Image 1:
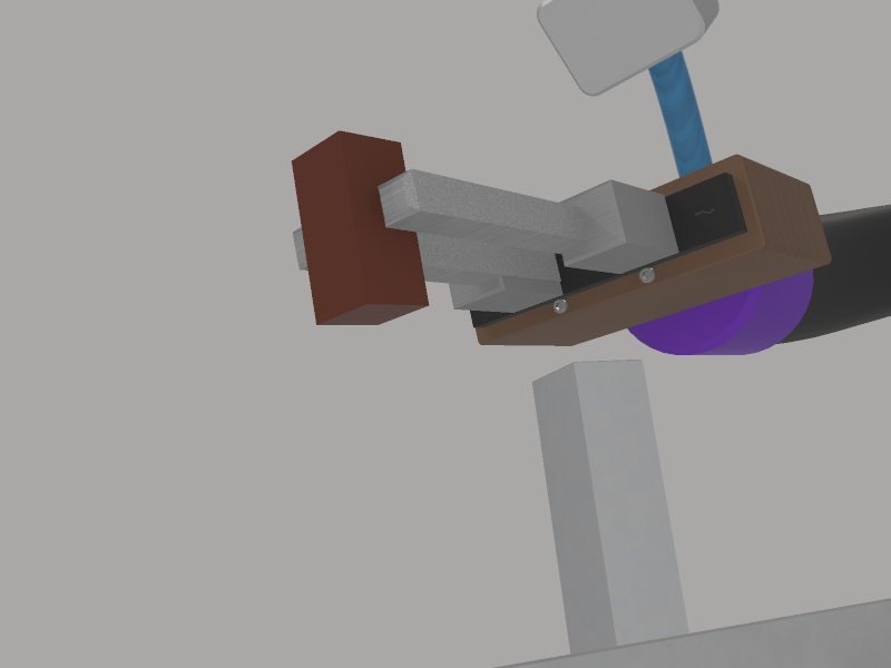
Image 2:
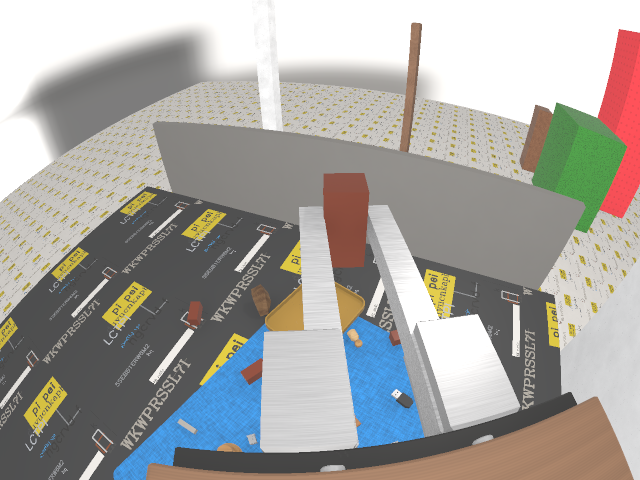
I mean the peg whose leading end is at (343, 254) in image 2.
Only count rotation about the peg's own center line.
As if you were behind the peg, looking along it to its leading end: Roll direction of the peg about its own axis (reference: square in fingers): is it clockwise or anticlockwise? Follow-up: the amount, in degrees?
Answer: clockwise, 5°
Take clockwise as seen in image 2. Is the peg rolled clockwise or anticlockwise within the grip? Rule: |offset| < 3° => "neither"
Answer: clockwise
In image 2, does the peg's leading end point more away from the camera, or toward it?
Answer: away
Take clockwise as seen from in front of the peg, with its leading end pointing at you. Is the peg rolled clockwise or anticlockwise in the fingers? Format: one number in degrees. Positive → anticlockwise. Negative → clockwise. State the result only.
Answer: 5
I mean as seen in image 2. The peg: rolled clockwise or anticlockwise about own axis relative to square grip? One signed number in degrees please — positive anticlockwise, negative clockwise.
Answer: -5
